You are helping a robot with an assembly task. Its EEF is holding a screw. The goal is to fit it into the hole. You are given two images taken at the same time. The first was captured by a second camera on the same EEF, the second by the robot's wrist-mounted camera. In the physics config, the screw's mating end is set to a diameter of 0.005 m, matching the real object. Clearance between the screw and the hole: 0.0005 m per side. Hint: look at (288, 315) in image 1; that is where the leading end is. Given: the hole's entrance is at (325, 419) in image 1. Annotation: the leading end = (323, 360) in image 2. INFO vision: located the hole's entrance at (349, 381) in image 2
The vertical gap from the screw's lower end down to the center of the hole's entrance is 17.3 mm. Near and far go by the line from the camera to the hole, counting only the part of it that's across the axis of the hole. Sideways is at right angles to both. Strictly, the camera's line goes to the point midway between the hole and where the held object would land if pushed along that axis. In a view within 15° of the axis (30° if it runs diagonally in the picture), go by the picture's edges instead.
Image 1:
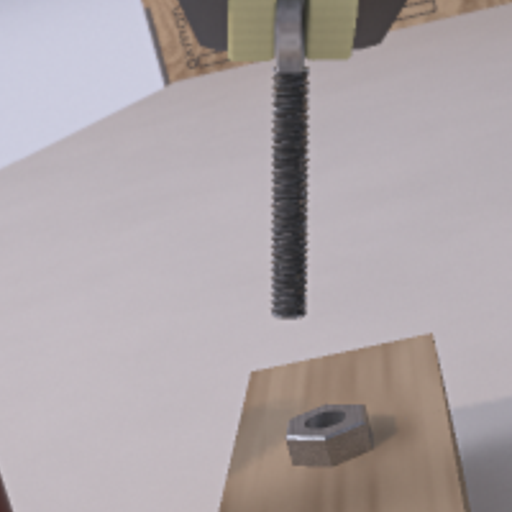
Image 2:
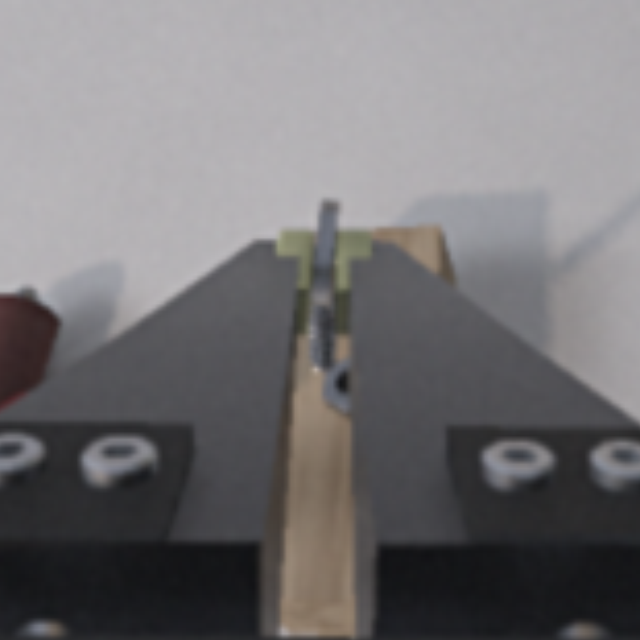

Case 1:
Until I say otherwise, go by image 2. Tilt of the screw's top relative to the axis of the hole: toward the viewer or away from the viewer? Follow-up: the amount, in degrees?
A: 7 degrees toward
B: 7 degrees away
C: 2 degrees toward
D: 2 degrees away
A
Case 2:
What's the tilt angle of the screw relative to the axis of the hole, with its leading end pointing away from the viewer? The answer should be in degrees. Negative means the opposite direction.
7
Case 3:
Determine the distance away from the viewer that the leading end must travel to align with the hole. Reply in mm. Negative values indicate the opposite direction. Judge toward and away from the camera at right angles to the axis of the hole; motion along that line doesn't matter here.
3.2
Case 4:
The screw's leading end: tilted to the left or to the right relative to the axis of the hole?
Left
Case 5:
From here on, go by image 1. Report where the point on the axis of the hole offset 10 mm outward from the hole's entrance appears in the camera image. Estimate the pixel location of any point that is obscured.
(308, 354)
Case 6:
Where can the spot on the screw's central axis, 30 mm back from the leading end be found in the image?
(290, 87)
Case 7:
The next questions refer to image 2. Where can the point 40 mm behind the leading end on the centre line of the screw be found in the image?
(325, 247)
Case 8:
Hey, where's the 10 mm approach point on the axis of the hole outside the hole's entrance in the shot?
(338, 359)
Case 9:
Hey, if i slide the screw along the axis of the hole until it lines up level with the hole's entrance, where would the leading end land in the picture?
(343, 399)
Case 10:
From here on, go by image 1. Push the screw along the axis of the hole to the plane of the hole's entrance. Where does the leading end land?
(319, 432)
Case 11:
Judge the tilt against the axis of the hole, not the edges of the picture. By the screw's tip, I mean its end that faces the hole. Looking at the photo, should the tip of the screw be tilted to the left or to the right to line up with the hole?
To the right.
